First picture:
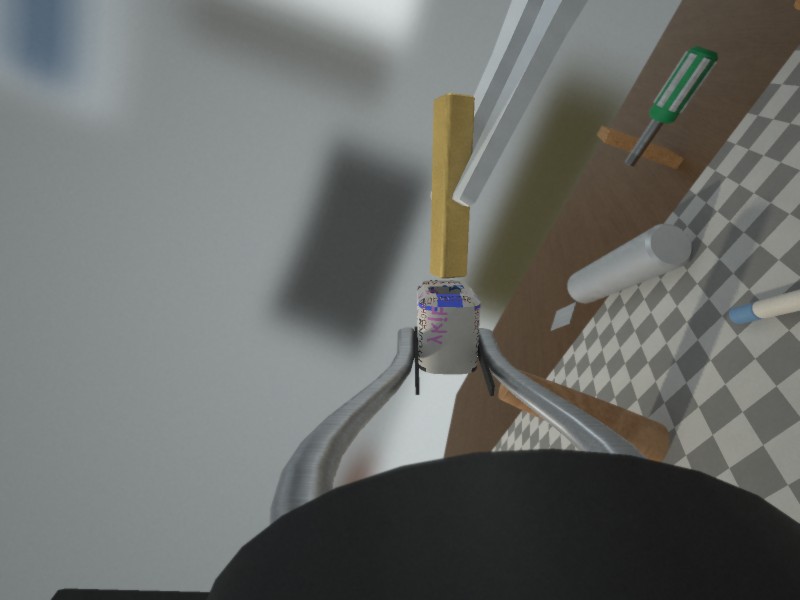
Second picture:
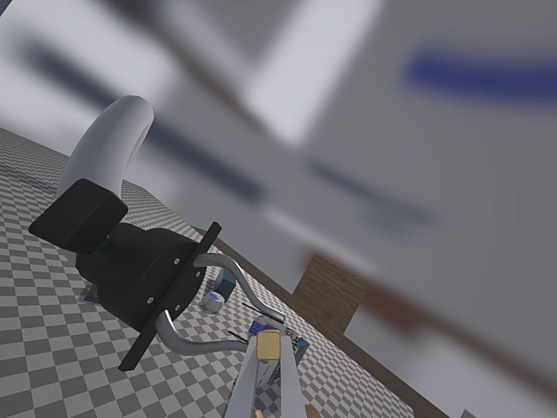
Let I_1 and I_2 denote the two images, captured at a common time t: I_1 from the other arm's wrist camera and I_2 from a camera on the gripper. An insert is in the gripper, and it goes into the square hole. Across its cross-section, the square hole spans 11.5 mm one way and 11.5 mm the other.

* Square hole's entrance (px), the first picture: (445, 289)
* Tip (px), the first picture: (448, 275)
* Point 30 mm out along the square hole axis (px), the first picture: (448, 202)
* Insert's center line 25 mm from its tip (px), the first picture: (450, 203)
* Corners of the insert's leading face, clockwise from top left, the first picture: (430, 273), (452, 272), (466, 276), (442, 278)
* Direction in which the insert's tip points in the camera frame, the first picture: [0.00, 0.97, 0.26]
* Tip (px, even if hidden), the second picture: (272, 338)
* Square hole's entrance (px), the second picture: (269, 335)
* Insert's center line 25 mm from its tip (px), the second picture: (270, 341)
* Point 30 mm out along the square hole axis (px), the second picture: (268, 337)
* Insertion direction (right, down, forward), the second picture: [0.00, 0.48, 0.88]
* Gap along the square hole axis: 5 mm
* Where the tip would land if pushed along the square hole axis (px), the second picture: (272, 338)
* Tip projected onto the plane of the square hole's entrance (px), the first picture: (447, 288)
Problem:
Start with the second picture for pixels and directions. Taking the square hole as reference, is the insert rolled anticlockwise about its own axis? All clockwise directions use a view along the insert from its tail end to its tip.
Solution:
Yes
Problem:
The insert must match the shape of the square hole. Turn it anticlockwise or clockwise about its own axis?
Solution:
Clockwise
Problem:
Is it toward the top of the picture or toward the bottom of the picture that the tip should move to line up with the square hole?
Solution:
Up
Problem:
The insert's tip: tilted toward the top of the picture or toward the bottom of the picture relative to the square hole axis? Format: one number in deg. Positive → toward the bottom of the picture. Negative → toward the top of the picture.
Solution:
0
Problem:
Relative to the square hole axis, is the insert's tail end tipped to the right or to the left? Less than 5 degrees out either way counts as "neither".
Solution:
neither
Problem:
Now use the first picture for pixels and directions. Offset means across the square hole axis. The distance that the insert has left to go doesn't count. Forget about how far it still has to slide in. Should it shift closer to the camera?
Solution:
Yes
